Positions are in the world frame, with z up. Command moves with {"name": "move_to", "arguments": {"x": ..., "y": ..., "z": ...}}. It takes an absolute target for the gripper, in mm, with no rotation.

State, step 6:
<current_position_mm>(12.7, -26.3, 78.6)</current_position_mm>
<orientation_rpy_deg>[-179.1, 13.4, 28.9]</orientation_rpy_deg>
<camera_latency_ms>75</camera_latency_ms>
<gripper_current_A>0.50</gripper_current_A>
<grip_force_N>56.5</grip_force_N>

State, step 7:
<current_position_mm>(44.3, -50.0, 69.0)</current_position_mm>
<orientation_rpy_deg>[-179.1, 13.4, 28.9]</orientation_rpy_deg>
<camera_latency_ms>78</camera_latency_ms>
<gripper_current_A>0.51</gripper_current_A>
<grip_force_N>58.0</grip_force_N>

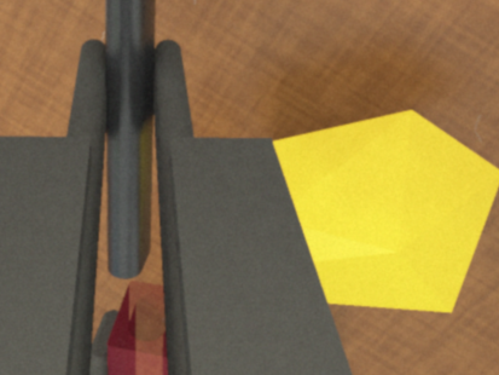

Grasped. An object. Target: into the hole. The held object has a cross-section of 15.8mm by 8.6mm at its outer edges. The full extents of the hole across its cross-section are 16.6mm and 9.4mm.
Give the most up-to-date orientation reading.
[-179.1, 13.4, 28.9]
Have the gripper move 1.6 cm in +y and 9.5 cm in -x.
{"name": "move_to", "arguments": {"x": -50.7, "y": -34.0, "z": 69.0}}
